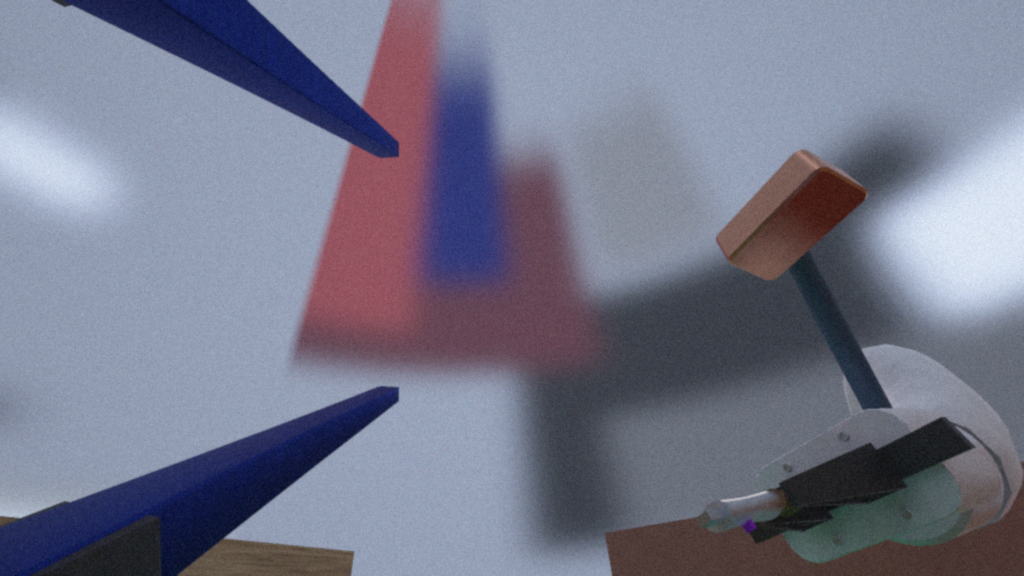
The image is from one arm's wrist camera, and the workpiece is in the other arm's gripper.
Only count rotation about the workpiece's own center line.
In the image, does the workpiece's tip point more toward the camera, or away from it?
toward
